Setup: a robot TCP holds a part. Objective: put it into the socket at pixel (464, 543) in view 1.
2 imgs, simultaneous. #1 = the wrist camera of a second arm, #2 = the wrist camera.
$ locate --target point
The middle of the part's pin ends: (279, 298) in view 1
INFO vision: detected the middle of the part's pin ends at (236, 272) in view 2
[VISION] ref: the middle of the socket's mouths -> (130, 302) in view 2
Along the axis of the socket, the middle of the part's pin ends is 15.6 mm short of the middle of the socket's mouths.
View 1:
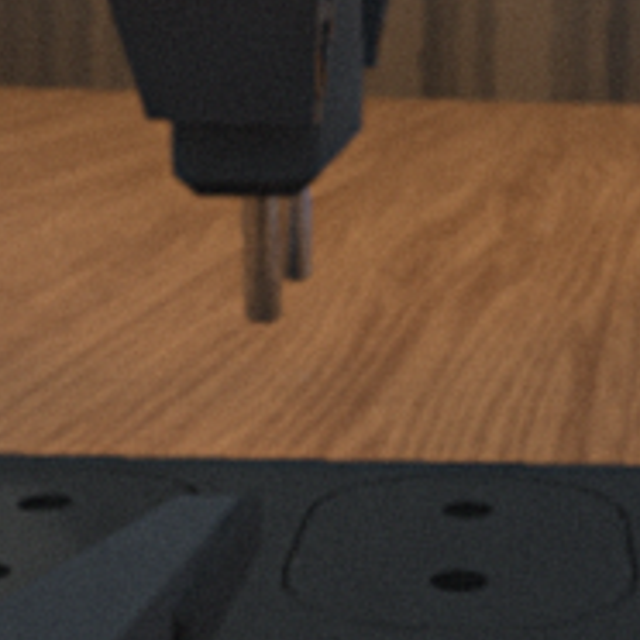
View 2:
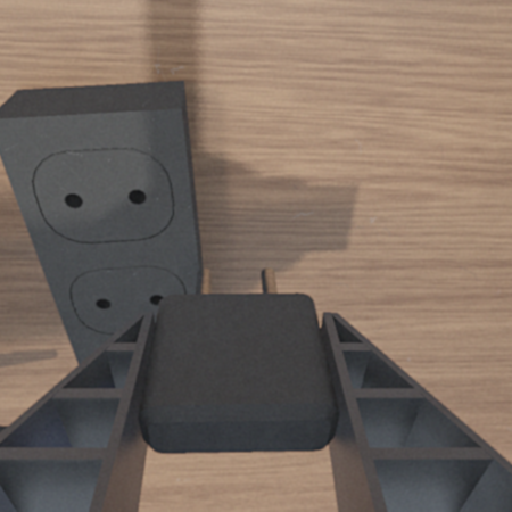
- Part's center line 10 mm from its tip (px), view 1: (277, 215)
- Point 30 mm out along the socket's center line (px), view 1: (469, 234)
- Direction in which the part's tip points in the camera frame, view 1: [0.00, 0.99, 0.16]
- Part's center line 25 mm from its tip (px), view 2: (237, 335)
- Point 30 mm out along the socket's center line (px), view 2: (117, 372)
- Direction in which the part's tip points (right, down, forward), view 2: [-0.02, -0.57, 0.82]
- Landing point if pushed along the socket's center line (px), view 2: (232, 241)
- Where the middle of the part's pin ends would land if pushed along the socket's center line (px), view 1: (279, 426)
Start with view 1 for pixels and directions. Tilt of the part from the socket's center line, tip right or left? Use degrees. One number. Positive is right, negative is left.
1
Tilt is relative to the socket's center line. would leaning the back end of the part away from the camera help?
yes
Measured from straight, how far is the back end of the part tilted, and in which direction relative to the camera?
3°, toward the camera
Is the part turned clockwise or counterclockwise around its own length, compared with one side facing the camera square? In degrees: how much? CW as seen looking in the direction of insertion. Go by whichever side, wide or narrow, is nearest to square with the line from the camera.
11 degrees clockwise
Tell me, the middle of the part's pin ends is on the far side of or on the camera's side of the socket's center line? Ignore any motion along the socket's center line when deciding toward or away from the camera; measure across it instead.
Far side
